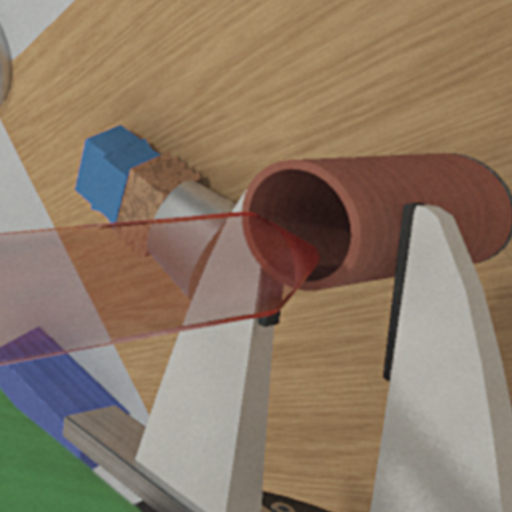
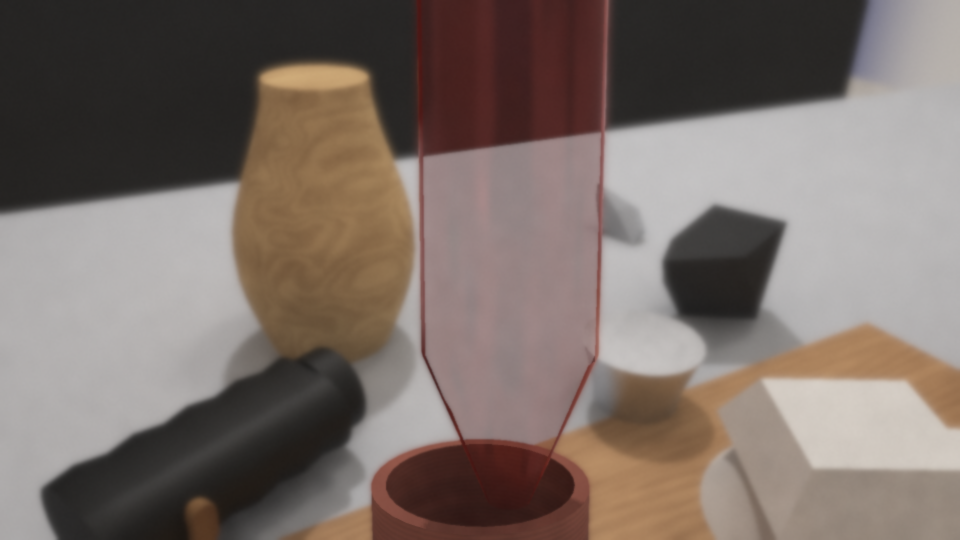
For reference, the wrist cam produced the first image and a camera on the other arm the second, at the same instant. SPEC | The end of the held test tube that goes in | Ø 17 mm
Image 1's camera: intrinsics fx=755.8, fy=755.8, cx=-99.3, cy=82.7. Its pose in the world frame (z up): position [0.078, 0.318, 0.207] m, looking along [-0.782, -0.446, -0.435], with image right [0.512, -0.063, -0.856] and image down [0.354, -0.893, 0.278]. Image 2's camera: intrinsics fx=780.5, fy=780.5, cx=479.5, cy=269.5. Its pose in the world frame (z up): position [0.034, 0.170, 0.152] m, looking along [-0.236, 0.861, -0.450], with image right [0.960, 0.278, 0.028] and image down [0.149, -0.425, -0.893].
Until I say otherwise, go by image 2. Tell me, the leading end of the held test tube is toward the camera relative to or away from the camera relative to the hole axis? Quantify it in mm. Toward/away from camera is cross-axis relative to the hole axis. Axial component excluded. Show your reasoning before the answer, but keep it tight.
Image 2: tip at [508, 499], hole at [480, 480]
Image 1: tip at [308, 255], hole at [296, 224]
Let g be the gap along the axis, d the offset away from image 2's camera, and s the offset to the right in image 2
s ≈ 2.9 mm
In image 2 it looks -1.8 mm out along the axis: 0.91 g + 0.42 d - 0.01 s = -1.8
In image 1 it looks 5.4 mm across the axis (down is positive): -0.93 d + 0.37 s = 5.4
Solving: g = 0.2 mm, d = -4.7 mm
So: Toward, 4.7 mm

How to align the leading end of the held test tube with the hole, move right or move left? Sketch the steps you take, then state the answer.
Tip at [508, 499], hole at [480, 480]
Gap along the axis ≈ 0.2 mm
Pushed straight in, it lands at [508, 501]
Its miss has a component of 28.4 px right
Scale that way ≈ 9.79 px/mm
Offset = 28.4 / 9.79 = 2.9 mm
So: Left

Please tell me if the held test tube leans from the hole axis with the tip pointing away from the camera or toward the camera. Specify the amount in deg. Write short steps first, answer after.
Tip at [508, 499]
30 mm back along its center line: [510, 196]
If it were straight, that would be at [510, 196]
The difference has a component of 0.0 px away from the camera
At about 0.86 px/mm, that's 0.0 / 0.86 = 0.0 mm
Its rear end leans asin(0.0 / 30) = 0° that way
So: 0°
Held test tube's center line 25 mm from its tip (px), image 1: [206, 269]
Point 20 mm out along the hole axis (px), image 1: [217, 232]
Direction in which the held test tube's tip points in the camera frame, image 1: [0.89, 0.02, 0.45]
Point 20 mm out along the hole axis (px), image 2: [480, 293]
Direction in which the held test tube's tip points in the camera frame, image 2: [0.00, 0.99, 0.17]
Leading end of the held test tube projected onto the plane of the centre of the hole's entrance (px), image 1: [308, 255]

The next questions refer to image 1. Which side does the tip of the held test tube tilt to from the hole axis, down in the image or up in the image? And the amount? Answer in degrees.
0°

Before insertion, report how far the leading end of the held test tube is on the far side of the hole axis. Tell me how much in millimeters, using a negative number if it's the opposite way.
-0.8

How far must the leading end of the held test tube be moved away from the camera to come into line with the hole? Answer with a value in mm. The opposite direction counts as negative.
0.8
